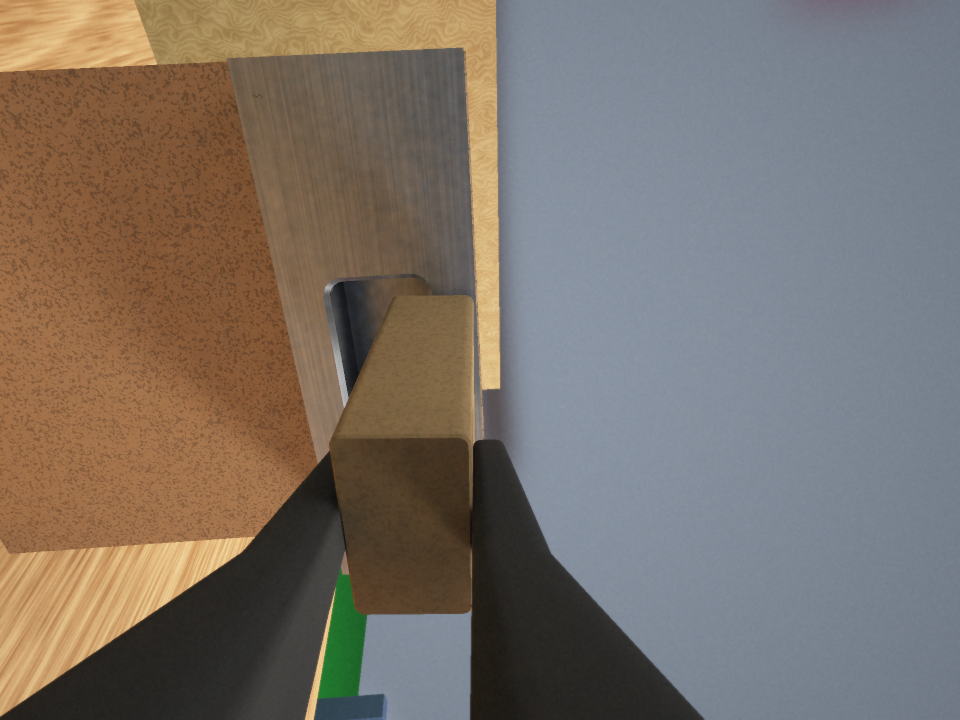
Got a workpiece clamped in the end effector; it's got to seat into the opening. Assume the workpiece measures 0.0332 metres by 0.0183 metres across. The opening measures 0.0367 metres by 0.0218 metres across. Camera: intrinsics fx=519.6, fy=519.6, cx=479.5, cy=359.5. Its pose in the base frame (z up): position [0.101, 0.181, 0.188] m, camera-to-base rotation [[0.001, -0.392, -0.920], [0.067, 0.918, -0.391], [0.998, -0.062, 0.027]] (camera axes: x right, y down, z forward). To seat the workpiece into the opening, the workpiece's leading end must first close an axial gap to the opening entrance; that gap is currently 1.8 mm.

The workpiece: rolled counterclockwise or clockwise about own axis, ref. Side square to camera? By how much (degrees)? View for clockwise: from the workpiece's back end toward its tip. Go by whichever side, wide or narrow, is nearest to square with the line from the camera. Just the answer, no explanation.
counterclockwise, 11 degrees
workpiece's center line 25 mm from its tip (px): (426, 419)
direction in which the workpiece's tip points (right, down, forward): [-0.01, -0.44, 0.90]
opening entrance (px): (386, 355)
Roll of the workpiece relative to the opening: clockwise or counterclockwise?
clockwise
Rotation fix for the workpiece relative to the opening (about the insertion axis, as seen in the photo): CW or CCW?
CCW
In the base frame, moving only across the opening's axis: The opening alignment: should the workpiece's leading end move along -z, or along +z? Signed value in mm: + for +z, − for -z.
-11
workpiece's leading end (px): (435, 362)
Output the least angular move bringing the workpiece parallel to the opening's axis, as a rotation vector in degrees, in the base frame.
[2, -2, 0]
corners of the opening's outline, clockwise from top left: (326, 284), (425, 278), (438, 418), (351, 423)
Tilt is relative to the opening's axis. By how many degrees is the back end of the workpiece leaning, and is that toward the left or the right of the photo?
3°, toward the left.
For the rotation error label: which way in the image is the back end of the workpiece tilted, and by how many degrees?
Left, 3°
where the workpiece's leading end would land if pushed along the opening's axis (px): (435, 358)
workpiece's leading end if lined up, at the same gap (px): (385, 359)
